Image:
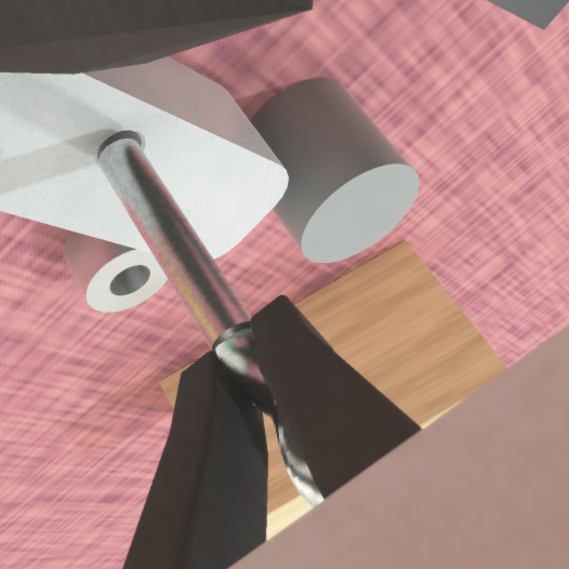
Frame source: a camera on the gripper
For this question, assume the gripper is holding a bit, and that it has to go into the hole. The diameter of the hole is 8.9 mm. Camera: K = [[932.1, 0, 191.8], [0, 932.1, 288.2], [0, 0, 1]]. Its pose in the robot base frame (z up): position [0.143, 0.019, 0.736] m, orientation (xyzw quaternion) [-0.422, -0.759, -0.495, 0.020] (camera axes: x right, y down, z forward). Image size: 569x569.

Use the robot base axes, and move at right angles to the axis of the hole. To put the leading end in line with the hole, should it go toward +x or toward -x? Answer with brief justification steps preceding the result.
Move to the right ≈ 0.7 mm, along [-0.90, 0.44, 0.00]
Move away from the viewer ≈ 3.2 mm, along [0.44, 0.90, 0.00]
x: 0.7 × -0.9 + 3.2 × 0.44 = 0.8 mm
=> +x
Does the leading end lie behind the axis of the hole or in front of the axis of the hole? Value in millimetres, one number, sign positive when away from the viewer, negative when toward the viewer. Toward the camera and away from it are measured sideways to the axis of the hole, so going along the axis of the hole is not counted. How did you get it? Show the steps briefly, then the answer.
Leading end at [117, 152], hole at [120, 151]
Gap along the axis ≈ 2.5 mm
Pushed straight in, it lands at [111, 143]
Its miss has a component of 11.7 px toward the viewer
Scale that way ≈ 3.62 px/mm
Offset = 11.7 / 3.62 = 3.2 mm
=> -3.2
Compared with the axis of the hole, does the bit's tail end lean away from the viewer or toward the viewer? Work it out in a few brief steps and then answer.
If it were straight, the bit would be seen about 50° from end-on
It's seen about 52° from end-on
Its tail end leans 52 - 50 = 2° away from the viewer, so its leading end points toward the viewer
=> away
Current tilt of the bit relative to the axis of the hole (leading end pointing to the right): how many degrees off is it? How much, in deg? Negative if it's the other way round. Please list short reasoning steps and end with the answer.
Leading end at [117, 152]
50 mm back along its center line: [256, 373]
If it were straight, that would be at [251, 371]
The difference has a component of 3.2 px to the right
At about 6.58 px/mm, that's 3.2 / 6.58 = 0.5 mm
Its tail end leans asin(0.5 / 50) = 1° that way, so its leading end points to the left
=> -1
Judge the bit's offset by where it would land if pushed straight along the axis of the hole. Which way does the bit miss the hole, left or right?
left
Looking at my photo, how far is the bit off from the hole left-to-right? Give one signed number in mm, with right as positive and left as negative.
-0.7 mm
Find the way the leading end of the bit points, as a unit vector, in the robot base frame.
[-0.01, -0.04, -1.00]
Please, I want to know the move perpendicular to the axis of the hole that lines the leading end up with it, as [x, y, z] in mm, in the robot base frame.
[0.8, 3.2, 0.0]
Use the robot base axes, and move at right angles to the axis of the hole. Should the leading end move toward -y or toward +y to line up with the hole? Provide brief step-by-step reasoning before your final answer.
Move to the right ≈ 0.7 mm, along [-0.90, 0.44, 0.00]
Move away from the viewer ≈ 3.2 mm, along [0.44, 0.90, 0.00]
y: 0.7 × 0.44 + 3.2 × 0.9 = 3.2 mm
=> +y
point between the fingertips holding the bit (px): [255, 362]
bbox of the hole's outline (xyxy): [98, 132, 142, 169]
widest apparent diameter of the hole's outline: 49 px
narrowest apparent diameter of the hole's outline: 31 px
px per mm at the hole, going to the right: 5.5
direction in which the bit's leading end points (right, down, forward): [-0.47, -0.75, 0.48]
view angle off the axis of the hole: 50°
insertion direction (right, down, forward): [-0.45, -0.74, 0.51]
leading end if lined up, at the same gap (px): [126, 160]
